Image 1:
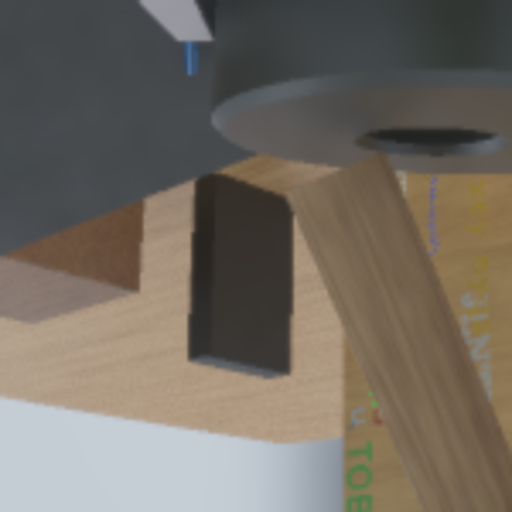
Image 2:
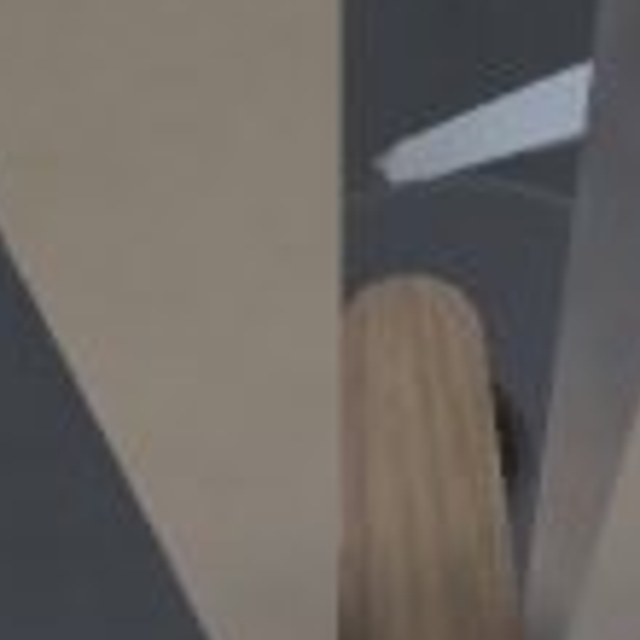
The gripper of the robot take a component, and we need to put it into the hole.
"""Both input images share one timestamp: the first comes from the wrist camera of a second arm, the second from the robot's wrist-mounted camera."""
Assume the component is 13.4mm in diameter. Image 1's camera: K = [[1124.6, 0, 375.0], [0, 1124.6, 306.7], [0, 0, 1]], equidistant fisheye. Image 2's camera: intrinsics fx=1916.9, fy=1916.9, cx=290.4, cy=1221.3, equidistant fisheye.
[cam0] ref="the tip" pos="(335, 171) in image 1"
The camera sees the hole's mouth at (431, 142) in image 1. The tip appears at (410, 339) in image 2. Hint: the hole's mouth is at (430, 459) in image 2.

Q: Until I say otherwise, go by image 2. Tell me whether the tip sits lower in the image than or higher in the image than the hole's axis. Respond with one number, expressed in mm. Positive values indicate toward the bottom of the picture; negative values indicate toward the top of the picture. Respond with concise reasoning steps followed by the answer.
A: Tip at (410, 339), hole at (430, 459)
Gap along the axis ≈ 4.2 mm
Pushed straight in, it lands at (408, 339)
Its miss has a component of 120.3 px toward the top of the picture
Scale that way ≈ 10.21 px/mm
Offset = 120.3 / 10.21 = 11.8 mm
Answer: -11.8
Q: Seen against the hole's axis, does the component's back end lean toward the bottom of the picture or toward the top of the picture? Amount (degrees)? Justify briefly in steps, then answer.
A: Tip at (410, 339)
30 mm back along its center line: (420, 500)
If it were straight, that would be at (427, 342)
The difference has a component of 160.3 px toward the bottom of the picture
At about 12.36 px/mm, that's 160.3 / 12.36 = 13.0 mm
Its back end leans asin(13.0 / 30) = 26° that way, so its tip points toward the top of the picture
Answer: Down, 26°
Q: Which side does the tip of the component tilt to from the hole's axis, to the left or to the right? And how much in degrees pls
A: 0°
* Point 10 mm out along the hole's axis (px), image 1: (430, 222)
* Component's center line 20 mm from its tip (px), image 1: (398, 320)
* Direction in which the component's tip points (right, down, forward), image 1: [-0.39, -0.91, -0.11]
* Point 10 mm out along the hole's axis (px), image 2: (436, 467)
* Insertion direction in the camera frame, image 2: [0.01, -0.45, 0.89]
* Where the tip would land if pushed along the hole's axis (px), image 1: (335, 138)
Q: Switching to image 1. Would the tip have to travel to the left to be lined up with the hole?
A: No
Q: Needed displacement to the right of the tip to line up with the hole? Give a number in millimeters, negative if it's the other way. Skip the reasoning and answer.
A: 11.9
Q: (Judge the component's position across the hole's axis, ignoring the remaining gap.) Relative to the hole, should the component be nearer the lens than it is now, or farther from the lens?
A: Farther
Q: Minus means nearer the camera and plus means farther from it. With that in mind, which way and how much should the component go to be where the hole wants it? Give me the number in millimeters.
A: +1.8 mm
